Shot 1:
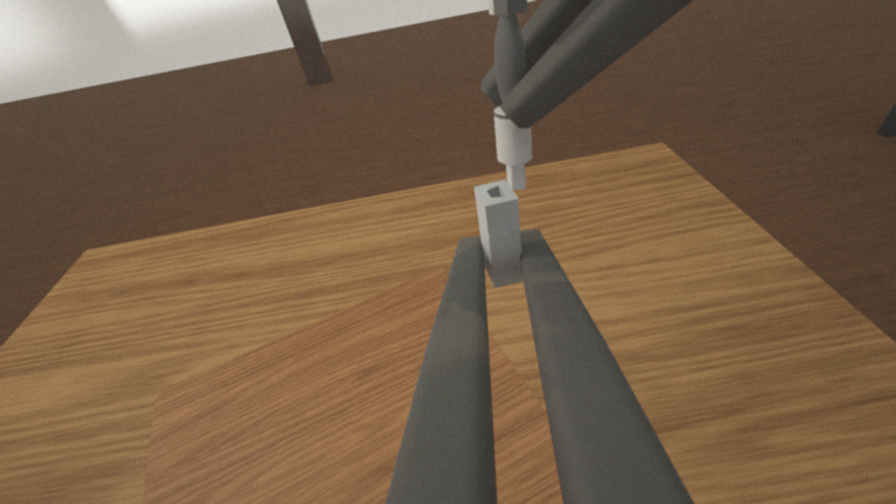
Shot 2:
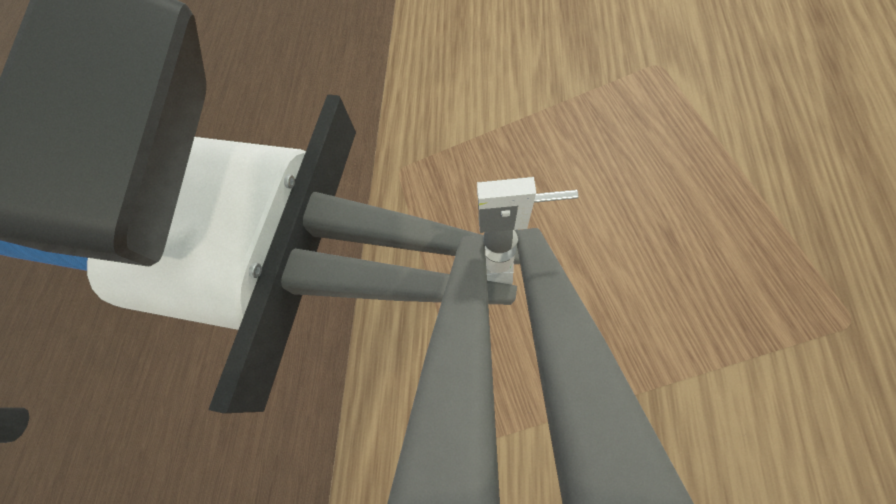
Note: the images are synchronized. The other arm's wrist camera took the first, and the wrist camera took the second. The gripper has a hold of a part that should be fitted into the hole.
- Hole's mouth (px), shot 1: x=495, y=192
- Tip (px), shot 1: x=515, y=186
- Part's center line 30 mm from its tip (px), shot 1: x=508, y=31
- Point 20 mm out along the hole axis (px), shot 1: x=486, y=99
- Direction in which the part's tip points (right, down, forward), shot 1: [0.14, 0.82, 0.55]
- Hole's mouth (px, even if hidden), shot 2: x=496, y=254
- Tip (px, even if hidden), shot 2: x=498, y=268
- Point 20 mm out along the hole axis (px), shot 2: x=495, y=226
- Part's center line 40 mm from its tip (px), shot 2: x=504, y=209
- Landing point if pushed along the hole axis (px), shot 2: x=498, y=268
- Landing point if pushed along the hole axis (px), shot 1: x=516, y=187
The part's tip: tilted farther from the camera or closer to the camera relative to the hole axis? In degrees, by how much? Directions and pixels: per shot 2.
Farther, 1°
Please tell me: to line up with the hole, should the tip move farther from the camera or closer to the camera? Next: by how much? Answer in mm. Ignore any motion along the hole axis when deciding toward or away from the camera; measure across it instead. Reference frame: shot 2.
Farther, 4.7 mm
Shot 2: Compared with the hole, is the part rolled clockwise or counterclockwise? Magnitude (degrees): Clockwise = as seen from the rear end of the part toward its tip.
Counterclockwise, 1°
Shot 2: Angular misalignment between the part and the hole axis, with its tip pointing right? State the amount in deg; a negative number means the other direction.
-3
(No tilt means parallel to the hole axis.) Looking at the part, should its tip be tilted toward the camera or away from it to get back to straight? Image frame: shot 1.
away
